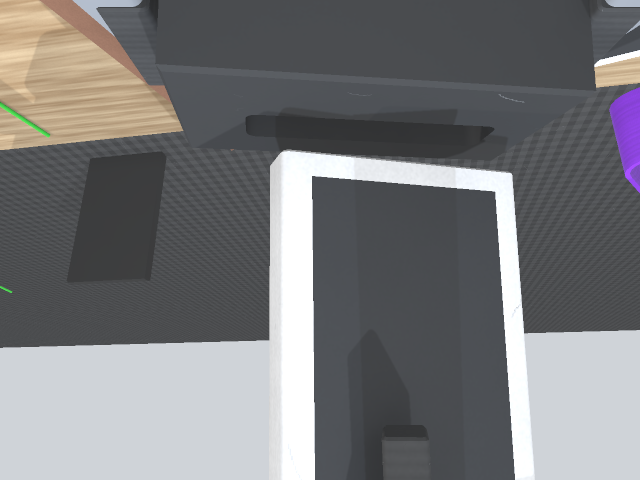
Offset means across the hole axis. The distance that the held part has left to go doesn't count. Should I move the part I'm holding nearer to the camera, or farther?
I should move it farther.

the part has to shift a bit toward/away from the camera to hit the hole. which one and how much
away, 2 mm

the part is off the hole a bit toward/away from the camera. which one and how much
toward, 2 mm

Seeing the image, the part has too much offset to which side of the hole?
The right

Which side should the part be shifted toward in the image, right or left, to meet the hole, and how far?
Left, 6 mm

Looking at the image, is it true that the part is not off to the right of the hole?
No
